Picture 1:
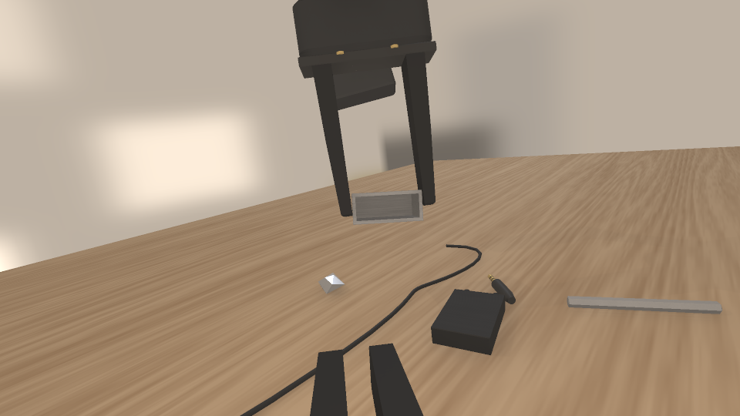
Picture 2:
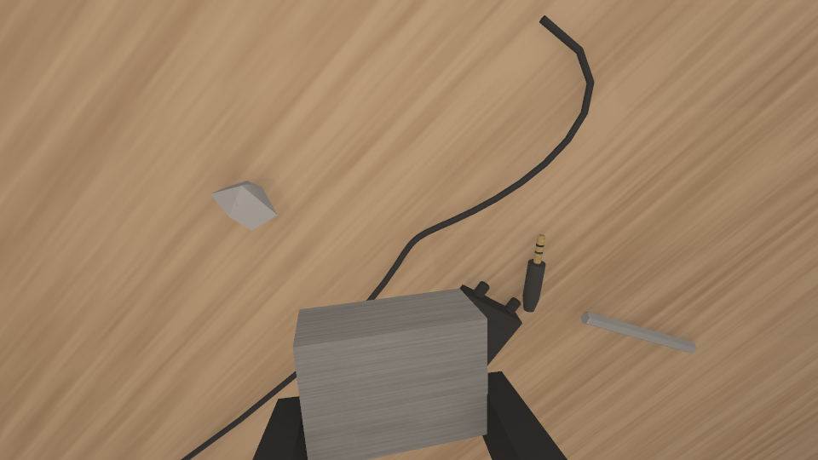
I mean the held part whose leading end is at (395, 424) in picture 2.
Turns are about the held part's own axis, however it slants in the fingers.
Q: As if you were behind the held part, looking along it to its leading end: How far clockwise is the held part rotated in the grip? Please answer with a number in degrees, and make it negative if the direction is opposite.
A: -5
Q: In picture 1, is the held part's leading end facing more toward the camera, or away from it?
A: toward
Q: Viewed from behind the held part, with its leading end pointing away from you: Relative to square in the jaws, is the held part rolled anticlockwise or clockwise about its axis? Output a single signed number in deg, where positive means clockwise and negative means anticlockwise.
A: -5
